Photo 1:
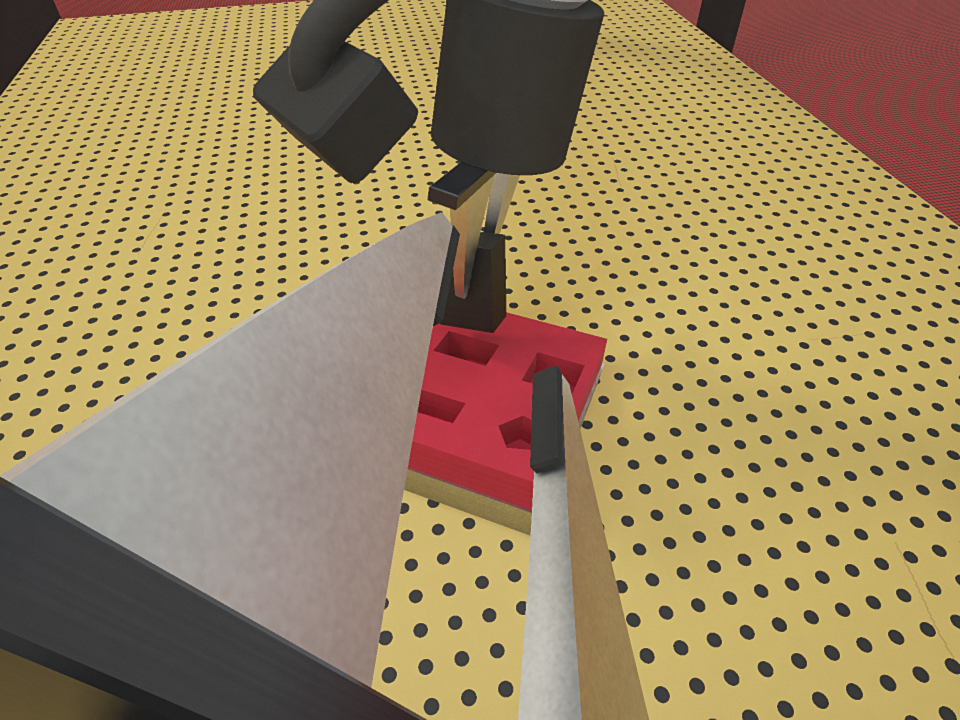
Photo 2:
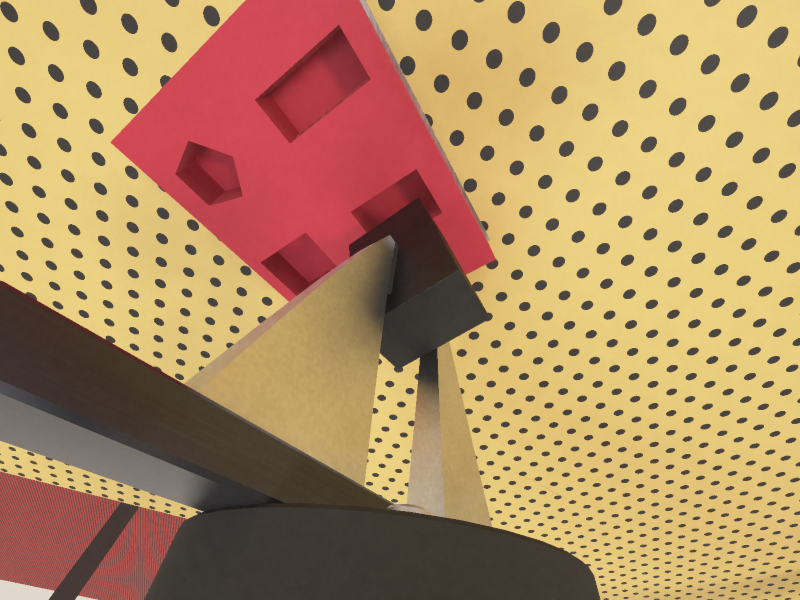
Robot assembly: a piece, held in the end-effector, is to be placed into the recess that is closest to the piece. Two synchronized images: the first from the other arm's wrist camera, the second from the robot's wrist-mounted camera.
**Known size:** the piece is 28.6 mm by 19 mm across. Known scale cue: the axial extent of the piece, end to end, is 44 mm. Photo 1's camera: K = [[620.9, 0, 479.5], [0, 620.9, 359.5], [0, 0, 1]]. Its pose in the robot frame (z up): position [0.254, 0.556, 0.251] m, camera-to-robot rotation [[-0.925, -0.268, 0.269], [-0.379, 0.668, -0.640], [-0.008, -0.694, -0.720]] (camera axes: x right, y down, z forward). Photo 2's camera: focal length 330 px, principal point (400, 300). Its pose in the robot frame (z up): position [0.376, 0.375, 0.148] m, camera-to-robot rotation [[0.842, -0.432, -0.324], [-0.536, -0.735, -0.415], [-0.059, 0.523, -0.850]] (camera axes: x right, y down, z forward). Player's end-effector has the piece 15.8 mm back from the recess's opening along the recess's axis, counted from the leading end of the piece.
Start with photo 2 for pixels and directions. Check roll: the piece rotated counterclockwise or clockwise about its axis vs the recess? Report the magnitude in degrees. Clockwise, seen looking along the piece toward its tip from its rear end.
0 degrees
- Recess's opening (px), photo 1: (466, 347)
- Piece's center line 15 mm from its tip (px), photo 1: (472, 293)
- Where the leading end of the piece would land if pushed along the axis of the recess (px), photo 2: (397, 221)
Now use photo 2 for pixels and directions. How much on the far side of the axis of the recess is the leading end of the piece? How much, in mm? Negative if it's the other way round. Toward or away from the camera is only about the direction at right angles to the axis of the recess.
+3.7
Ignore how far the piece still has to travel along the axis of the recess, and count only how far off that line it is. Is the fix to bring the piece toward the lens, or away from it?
Toward the lens, 3.7 mm.
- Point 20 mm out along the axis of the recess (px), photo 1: (468, 315)
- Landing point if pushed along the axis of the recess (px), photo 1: (472, 345)
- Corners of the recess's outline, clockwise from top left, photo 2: (350, 212), (416, 168), (442, 212), (379, 249)
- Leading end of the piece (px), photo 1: (473, 320)
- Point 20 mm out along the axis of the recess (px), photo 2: (397, 237)
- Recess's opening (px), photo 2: (396, 212)
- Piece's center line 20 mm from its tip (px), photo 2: (408, 273)
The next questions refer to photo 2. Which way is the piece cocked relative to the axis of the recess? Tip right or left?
Left
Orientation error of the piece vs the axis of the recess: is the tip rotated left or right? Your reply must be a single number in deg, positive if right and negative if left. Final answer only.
-8
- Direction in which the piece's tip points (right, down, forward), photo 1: [0.04, 0.85, 0.53]
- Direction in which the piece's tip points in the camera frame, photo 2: [-0.16, -0.61, 0.77]
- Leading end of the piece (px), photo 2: (397, 241)
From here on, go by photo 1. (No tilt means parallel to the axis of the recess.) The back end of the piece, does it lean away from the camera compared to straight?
Yes
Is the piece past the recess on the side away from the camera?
Yes
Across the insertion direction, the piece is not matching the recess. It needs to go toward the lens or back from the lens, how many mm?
Toward the lens, 2.3 mm.
